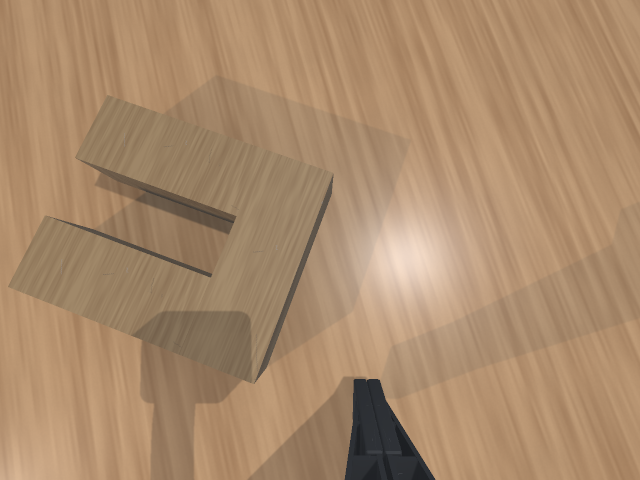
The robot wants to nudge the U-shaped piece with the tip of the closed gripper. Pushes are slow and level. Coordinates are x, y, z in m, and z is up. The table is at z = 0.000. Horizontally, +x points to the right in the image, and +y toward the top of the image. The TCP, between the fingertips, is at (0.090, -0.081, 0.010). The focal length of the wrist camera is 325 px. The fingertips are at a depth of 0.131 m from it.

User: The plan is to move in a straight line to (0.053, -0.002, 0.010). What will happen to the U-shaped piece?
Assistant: It slides, and turns counterclockwise by about 20° (seen from above).

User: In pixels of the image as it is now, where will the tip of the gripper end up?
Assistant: (278, 209)

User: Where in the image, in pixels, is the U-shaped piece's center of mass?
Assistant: (197, 238)
